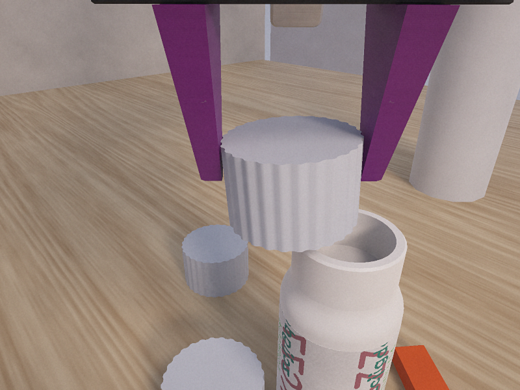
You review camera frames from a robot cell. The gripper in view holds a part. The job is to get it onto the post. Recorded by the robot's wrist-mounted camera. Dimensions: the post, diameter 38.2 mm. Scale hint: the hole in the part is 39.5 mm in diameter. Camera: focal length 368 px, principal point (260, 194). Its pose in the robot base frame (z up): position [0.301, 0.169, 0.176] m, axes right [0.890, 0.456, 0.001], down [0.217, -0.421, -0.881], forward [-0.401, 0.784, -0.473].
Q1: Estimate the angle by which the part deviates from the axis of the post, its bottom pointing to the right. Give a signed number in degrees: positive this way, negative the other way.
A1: 4

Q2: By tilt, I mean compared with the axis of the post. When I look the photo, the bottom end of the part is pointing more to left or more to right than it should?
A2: right

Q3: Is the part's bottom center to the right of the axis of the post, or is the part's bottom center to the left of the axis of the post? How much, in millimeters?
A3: Left, 19.9 mm

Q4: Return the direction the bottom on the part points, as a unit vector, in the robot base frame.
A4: [0.06, 0.03, -1.00]

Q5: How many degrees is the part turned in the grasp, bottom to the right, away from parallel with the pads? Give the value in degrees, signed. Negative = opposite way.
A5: 4

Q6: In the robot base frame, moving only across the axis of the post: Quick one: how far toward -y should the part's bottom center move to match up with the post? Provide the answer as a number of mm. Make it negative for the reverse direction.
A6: -2.6

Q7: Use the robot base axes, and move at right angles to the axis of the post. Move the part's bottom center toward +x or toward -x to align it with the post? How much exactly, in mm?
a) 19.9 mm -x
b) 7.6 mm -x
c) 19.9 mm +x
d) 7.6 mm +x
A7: c

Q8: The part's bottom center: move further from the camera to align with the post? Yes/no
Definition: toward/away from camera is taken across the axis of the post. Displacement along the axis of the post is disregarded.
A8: No

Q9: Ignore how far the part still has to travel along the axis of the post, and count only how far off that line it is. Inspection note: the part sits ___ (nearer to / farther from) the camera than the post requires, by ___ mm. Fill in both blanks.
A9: Farther from, 3.0 mm

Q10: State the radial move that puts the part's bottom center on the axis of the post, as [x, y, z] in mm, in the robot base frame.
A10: [19.9, 2.6, 0.0]
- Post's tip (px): (348, 233)
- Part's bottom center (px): (292, 213)
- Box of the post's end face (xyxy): [295, 207, 404, 268]
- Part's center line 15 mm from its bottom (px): (291, 175)
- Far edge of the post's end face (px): (347, 207)
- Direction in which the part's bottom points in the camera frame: [0.06, 0.88, 0.47]
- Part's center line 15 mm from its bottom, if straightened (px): (294, 175)
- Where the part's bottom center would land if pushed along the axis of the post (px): (291, 223)
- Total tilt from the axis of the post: 4°
